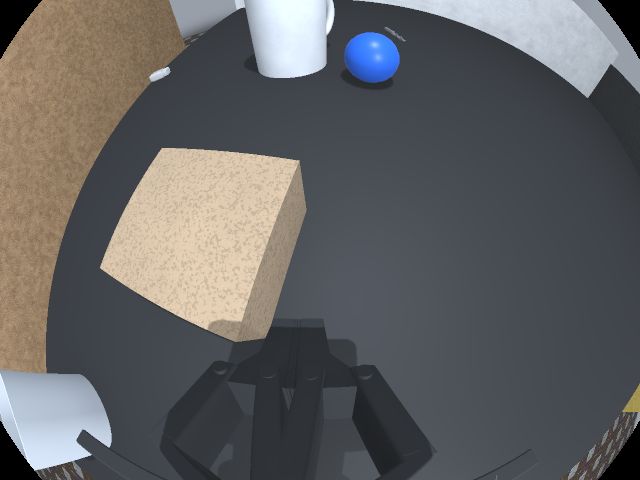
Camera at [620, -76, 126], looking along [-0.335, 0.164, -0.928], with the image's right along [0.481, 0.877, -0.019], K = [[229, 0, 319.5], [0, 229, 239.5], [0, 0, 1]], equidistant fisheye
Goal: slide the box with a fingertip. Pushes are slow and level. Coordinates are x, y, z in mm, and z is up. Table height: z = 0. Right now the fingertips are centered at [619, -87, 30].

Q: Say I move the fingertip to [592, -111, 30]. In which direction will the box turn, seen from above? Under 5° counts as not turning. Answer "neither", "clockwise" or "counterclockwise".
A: clockwise

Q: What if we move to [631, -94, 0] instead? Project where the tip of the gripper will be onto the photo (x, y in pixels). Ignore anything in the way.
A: [304, 359]

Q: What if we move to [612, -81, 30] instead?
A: [303, 315]

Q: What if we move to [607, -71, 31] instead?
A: [319, 295]

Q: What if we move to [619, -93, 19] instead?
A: [291, 342]
